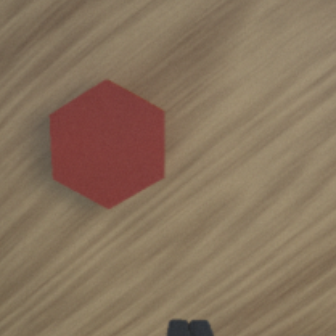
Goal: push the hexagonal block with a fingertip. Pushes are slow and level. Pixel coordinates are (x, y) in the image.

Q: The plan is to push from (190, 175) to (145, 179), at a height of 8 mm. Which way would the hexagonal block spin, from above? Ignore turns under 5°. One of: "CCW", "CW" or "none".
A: CW

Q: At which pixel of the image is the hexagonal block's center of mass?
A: (108, 144)

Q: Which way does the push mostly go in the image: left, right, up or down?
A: left
